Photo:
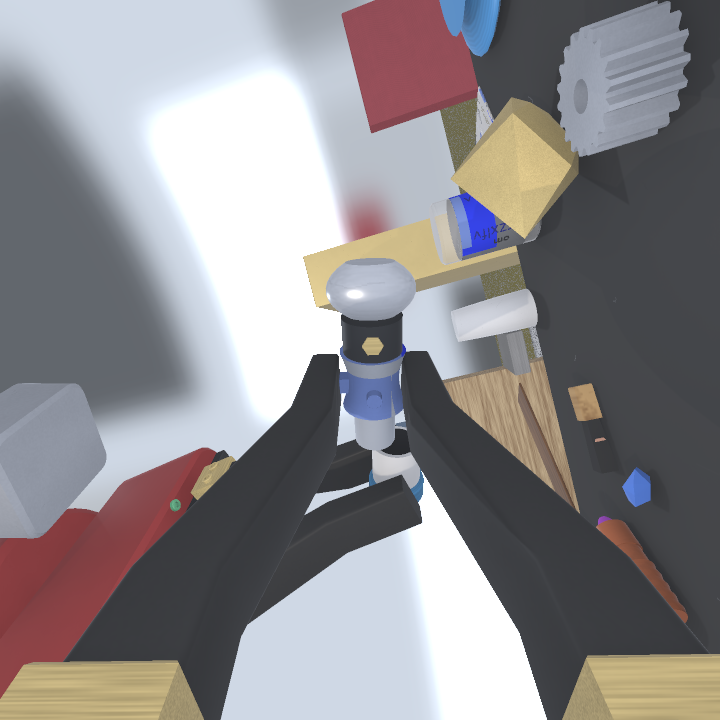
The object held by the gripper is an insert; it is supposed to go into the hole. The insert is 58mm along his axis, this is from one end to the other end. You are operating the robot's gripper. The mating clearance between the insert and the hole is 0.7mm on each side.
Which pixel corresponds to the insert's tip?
(375, 438)
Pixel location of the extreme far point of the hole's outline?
(395, 428)
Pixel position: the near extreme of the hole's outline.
(396, 455)
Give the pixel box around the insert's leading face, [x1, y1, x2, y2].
[356, 426, 393, 450]
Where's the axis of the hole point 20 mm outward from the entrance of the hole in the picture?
(396, 391)
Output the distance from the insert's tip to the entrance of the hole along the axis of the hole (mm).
5
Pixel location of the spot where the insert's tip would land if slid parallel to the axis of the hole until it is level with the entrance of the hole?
(375, 451)
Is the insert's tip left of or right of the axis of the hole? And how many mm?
7 mm left
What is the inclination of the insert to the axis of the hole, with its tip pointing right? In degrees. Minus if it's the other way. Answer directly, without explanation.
0
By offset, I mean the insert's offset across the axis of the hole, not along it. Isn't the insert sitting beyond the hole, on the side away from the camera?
No
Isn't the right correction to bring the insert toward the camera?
No
